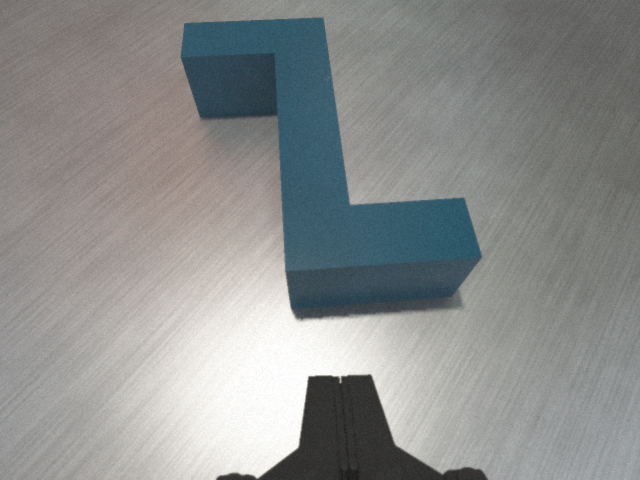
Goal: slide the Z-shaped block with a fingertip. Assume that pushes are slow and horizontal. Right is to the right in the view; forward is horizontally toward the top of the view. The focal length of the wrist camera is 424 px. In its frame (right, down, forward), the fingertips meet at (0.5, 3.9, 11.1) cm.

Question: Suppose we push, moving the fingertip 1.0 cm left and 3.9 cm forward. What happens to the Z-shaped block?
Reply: It slides along with almost no turn.

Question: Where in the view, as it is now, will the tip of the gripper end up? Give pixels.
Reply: (305, 256)

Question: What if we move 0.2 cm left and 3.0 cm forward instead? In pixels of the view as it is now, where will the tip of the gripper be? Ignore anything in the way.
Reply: (332, 284)

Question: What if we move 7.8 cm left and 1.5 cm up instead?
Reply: (3, 377)
